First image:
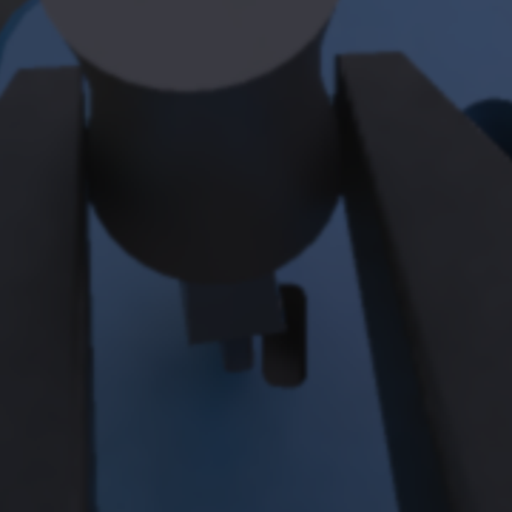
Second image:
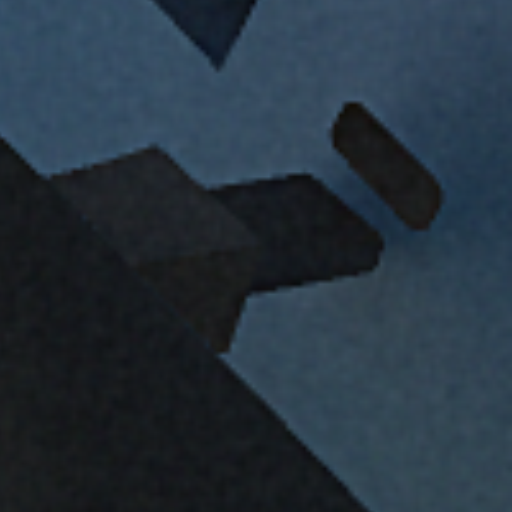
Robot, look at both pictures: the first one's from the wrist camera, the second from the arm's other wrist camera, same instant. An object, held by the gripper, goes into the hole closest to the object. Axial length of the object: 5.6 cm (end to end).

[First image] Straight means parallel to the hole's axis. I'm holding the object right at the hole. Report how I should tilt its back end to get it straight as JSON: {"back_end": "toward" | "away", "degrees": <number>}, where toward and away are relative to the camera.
{"back_end": "toward", "degrees": 3}
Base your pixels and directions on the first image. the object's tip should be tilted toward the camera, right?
no
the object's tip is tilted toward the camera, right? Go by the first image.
yes
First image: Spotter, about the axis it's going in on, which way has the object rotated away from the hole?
Counterclockwise
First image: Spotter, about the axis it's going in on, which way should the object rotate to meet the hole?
Clockwise
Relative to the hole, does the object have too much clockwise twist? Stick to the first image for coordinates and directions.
No.
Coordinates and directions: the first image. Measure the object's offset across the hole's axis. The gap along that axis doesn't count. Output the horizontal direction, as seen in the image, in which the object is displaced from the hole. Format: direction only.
left
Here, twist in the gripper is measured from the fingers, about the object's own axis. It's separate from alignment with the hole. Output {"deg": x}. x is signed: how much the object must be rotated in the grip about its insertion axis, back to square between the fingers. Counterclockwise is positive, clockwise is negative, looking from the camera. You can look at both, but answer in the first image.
{"deg": -5}
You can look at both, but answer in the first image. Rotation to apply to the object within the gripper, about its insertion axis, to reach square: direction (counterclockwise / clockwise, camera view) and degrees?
clockwise, 5°
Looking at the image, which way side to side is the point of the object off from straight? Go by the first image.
Right
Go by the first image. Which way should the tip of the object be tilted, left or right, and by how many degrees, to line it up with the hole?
Left, 4 degrees
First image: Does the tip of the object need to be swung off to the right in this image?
No.
